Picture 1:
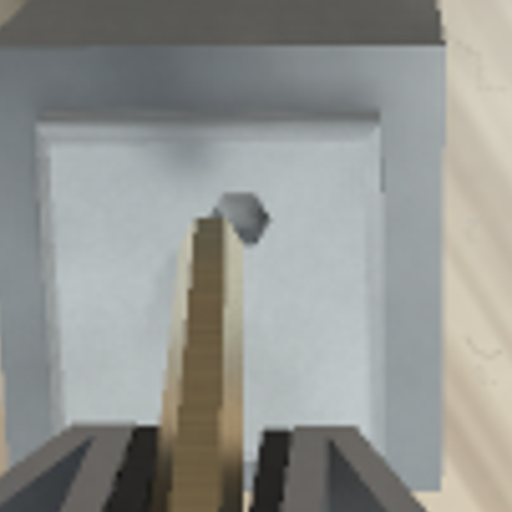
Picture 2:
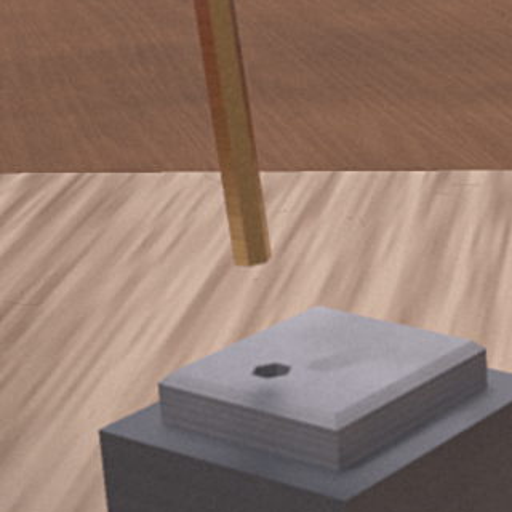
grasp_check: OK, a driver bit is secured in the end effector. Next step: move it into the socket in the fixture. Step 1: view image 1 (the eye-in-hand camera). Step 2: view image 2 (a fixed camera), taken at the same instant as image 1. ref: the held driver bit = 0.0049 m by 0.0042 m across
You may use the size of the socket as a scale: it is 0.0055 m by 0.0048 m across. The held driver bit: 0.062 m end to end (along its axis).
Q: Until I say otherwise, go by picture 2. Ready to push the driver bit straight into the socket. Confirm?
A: No. Swing the driver bit's back end 4 degrees right and 2 degrees to the near side, pivoting on its tip. Shift the driver bit 1.2 mm right and 2.7 mm to the far side. Then guide it straight in.
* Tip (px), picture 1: x=211, y=242
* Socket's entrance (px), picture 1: x=239, y=219
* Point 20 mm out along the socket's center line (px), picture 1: x=220, y=292
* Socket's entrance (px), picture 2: x=271, y=370
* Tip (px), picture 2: x=253, y=262
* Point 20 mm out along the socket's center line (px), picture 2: x=260, y=224
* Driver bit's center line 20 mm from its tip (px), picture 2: x=230, y=107
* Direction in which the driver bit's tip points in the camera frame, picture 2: [0.08, 0.95, 0.31]
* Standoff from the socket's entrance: 15.9 mm
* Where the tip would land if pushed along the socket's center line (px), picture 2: x=262, y=379
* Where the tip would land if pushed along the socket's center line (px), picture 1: x=227, y=189
